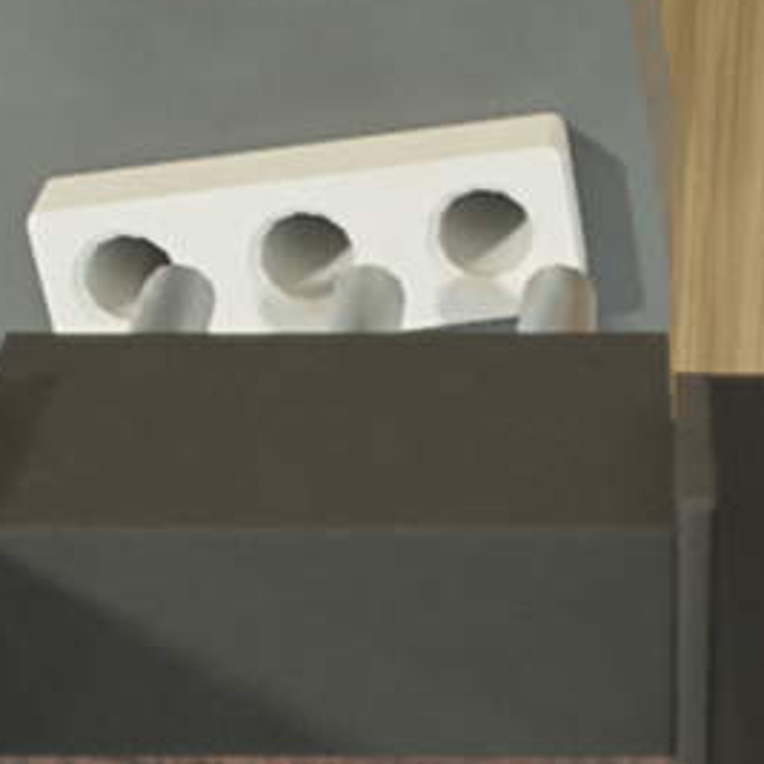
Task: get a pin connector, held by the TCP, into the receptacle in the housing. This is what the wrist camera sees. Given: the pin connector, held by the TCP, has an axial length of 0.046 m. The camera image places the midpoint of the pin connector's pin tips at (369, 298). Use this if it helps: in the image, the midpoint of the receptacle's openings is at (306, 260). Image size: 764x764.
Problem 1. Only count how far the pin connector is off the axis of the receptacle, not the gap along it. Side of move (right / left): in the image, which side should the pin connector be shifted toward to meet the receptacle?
Left

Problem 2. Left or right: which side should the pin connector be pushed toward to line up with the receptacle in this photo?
left

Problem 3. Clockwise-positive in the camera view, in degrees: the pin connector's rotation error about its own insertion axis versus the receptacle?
8°

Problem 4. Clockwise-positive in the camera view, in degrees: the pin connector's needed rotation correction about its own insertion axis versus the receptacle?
-8°

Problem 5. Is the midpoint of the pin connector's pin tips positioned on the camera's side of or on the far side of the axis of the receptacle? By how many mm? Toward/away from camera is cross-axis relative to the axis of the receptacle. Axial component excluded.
2.5 mm to the camera's side

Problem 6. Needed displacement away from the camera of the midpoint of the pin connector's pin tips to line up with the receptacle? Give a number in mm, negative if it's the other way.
2.5

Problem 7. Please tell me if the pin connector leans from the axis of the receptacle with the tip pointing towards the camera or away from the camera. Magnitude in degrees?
3° away

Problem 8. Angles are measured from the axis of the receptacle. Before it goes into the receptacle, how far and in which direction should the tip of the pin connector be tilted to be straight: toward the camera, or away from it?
3° toward the camera

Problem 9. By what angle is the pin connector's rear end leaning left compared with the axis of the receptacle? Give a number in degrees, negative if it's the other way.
-1
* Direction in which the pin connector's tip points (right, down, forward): [0.00, -0.45, 0.89]
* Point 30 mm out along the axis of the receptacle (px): (247, 473)
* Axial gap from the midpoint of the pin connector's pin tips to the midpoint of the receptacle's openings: 8.3 mm
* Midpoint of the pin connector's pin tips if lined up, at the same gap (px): (291, 314)
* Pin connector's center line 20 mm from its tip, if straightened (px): (336, 442)
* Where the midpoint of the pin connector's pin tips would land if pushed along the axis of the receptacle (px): (381, 245)
